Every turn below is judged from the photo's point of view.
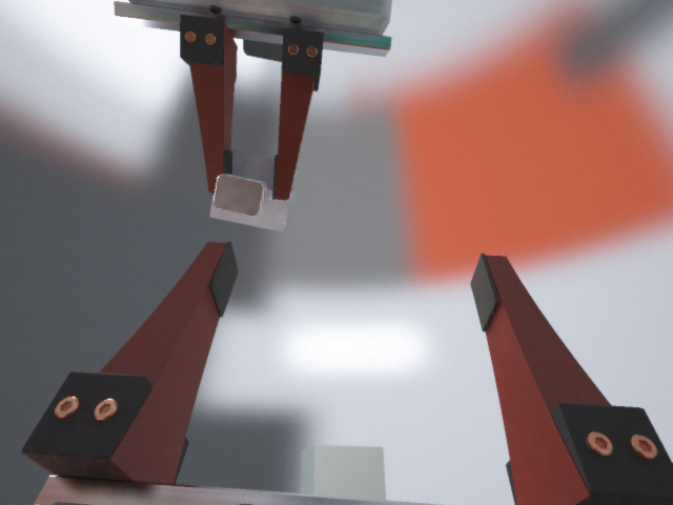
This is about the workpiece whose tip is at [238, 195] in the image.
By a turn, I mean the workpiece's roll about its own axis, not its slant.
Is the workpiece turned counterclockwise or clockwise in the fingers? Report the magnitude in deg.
Clockwise, 8°
